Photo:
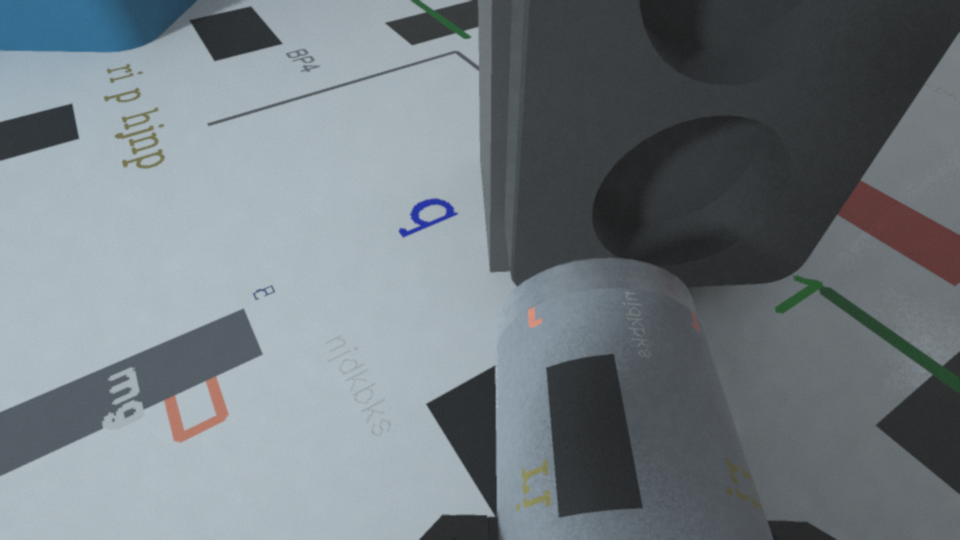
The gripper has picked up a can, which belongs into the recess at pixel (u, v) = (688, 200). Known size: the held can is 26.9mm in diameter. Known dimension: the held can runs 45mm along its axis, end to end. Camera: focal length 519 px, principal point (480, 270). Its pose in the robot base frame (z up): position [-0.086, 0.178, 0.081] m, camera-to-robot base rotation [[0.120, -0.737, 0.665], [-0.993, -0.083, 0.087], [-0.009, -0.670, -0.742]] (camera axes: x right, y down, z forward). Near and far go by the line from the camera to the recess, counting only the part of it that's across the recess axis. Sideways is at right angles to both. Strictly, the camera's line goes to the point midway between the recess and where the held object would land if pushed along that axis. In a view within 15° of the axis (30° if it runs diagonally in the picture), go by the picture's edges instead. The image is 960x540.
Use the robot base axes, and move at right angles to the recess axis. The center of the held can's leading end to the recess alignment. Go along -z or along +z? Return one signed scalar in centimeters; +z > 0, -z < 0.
0.70
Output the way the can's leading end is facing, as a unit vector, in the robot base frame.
[0.99, 0.11, 0.01]
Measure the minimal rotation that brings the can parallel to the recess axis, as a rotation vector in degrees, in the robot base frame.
[0, 0, 4]
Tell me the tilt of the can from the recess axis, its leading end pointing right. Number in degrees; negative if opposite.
3
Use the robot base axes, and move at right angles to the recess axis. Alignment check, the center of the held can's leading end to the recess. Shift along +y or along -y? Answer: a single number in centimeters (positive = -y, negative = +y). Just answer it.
1.66
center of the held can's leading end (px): (590, 312)
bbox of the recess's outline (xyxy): [591, 115, 791, 265]
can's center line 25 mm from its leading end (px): (620, 495)
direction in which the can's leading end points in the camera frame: [0.01, -0.75, 0.66]
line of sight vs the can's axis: 54°
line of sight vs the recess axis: 46°
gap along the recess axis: 1.49 cm
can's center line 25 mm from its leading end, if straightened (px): (634, 494)
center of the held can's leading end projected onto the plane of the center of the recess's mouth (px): (572, 238)
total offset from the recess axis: 1.82 cm
